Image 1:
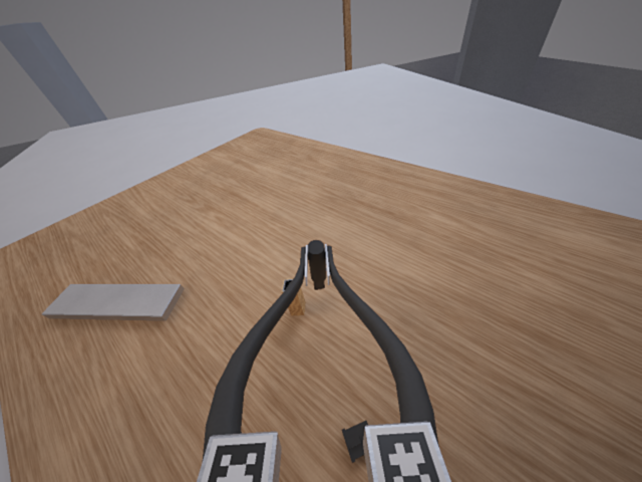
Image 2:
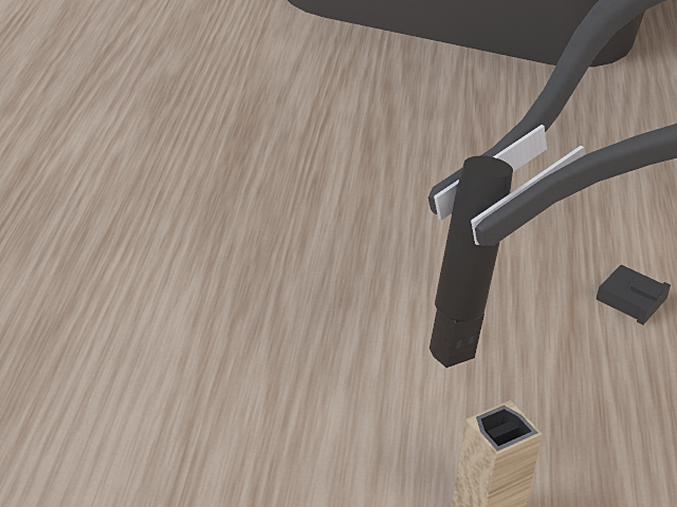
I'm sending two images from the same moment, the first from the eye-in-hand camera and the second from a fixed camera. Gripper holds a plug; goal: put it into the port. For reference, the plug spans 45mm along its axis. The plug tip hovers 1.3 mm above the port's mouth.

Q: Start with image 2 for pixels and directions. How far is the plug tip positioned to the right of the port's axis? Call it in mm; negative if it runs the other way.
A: -13.4
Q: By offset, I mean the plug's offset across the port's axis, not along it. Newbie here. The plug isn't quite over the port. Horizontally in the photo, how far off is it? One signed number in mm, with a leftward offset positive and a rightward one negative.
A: +13.4 mm
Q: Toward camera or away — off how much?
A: 16.6 mm away from the camera.
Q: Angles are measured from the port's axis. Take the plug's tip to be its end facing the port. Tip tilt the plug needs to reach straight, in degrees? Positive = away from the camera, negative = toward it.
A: +9°
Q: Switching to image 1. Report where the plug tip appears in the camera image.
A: (319, 284)
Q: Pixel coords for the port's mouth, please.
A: (289, 285)
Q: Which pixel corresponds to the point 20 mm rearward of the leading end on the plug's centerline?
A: (318, 270)
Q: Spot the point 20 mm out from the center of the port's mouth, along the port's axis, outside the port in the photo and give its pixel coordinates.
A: (283, 267)
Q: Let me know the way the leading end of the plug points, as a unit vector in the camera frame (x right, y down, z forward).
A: [0.02, 0.59, 0.80]
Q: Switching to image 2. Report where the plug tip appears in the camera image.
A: (449, 354)
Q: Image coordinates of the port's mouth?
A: (503, 426)
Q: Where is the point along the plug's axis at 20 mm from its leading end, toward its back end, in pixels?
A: (465, 276)
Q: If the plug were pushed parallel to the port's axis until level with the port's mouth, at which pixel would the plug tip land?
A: (448, 359)
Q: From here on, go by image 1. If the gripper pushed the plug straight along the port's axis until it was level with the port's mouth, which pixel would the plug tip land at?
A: (319, 285)
